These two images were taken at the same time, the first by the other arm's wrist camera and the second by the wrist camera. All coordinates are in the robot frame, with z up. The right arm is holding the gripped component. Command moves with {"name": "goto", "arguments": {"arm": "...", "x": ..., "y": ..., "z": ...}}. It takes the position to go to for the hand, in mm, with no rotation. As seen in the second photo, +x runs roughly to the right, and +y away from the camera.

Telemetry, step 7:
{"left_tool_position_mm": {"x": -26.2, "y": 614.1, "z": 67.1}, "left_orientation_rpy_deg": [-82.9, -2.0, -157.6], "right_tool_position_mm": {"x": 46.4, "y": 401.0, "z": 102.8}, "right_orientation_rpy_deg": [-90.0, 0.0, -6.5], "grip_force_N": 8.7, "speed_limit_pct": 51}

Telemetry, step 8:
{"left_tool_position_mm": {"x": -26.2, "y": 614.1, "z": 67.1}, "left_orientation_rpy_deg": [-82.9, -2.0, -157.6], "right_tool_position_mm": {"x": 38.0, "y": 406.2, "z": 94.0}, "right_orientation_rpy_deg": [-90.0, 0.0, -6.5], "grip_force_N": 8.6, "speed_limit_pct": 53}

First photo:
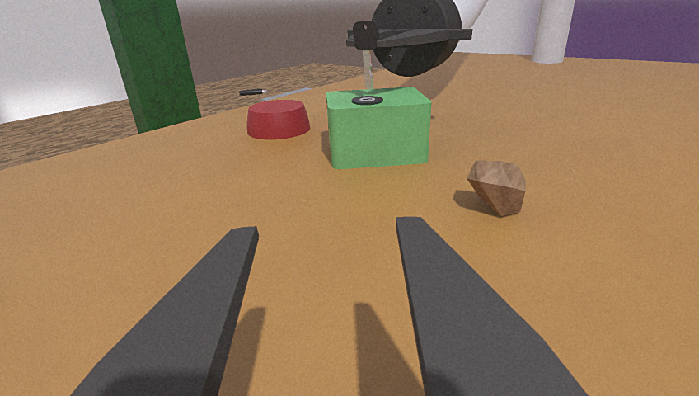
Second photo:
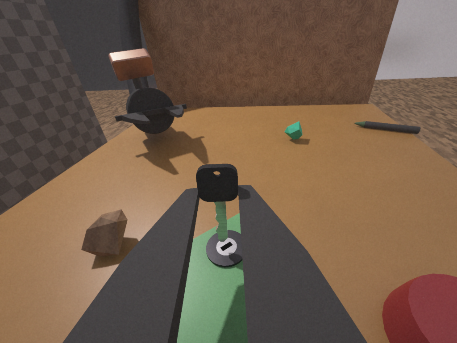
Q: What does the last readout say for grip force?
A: 8.6 N

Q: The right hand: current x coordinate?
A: 38.0

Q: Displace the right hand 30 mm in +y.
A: {"name": "goto", "arguments": {"arm": "right", "x": 38.0, "y": 436.2, "z": 94.0}}

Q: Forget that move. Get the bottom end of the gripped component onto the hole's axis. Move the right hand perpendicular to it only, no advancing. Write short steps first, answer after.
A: Now at {"x": 38.0, "y": 406.2, "z": 94.0}
Move by {"x": 2.0, "y": 1.0, "z": 0.0}
x: 38.0 + 2.0 = 40.0
y: 406.2 + 1.0 = 407.2
z: 94.0 + 0.0 = 94.0
Answer: {"name": "goto", "arguments": {"arm": "right", "x": 40.0, "y": 407.2, "z": 94.0}}
